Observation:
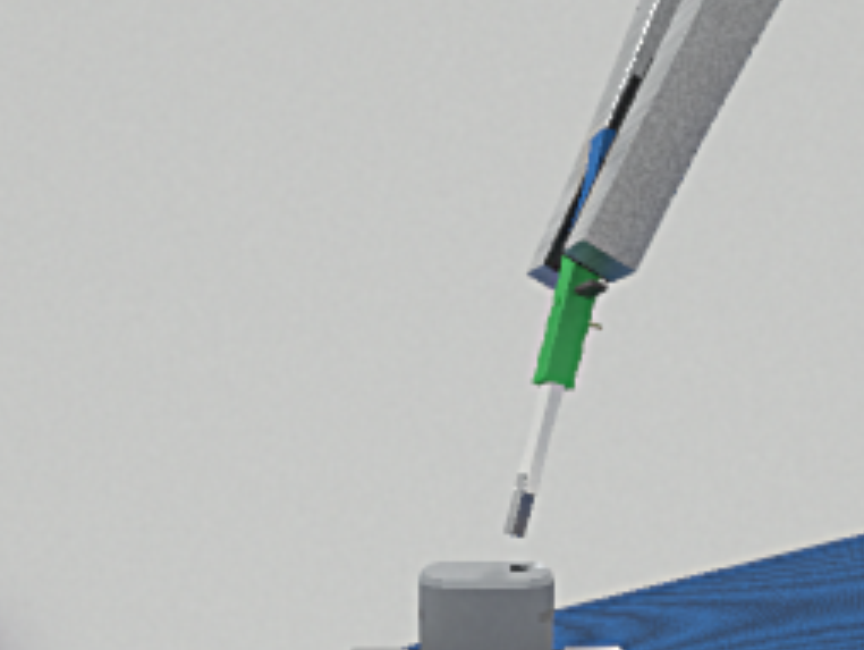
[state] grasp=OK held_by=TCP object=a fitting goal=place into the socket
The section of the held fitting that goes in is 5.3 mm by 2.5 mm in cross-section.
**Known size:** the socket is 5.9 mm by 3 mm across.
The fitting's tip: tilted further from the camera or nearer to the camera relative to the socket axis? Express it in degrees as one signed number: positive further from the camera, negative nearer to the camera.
-12
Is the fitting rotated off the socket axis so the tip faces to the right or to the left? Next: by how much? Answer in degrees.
left, 14°
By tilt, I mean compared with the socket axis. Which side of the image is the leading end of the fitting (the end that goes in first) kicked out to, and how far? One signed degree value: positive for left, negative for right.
14°
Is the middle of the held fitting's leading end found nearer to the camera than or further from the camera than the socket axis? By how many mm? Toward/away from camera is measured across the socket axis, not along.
Can't tell exactly from this view: probably between 2.0 mm further and 14.0 mm further. A closer look or another angle would help.
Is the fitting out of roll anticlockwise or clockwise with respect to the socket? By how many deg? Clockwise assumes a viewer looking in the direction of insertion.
Can't tell exactly from this view: somewhere between 8° clockwise and 43° anticlockwise. A closer look or another angle would help.
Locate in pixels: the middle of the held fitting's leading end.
x=514, y=535
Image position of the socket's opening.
x=519, y=568
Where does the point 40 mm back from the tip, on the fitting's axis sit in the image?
x=575, y=295
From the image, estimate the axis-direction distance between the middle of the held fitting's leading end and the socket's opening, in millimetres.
4.6 mm
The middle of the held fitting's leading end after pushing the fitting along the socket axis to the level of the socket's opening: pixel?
x=514, y=563
